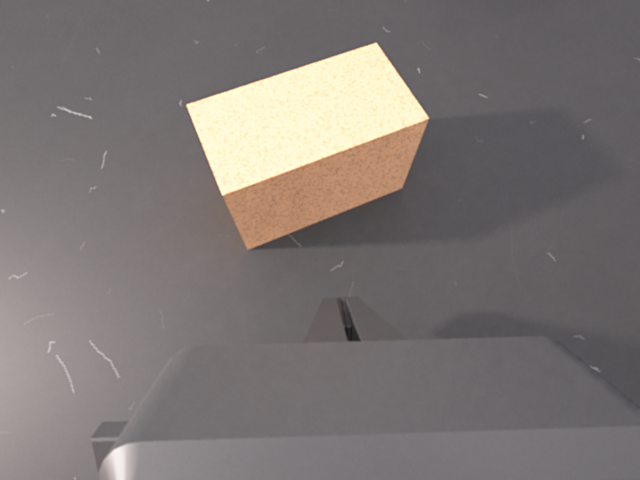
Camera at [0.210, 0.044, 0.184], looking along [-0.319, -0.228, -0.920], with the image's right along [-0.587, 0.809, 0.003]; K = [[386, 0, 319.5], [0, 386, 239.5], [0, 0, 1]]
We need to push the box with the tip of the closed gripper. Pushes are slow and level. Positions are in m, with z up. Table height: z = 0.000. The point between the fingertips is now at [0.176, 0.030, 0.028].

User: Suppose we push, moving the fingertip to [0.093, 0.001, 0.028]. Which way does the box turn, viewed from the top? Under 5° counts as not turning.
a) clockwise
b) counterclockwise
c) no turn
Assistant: b

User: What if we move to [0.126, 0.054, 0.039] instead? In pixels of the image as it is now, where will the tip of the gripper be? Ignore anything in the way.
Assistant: [459, 238]
